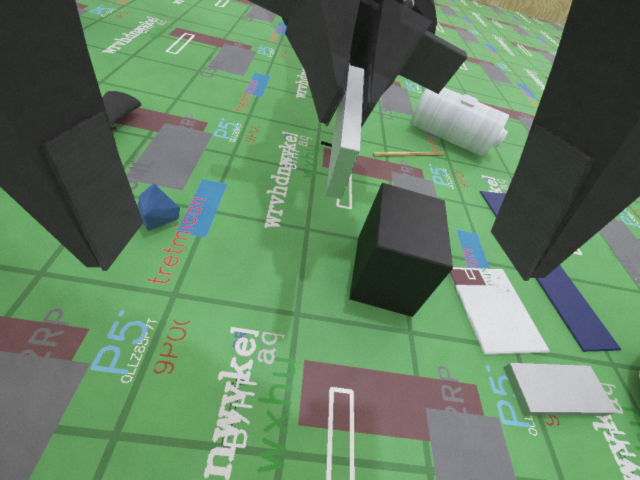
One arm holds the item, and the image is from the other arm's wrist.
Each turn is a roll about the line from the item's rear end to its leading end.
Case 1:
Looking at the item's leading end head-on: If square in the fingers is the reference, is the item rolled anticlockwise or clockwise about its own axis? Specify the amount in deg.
anticlockwise, 11°
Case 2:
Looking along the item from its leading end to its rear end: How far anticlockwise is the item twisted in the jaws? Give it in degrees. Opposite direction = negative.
11
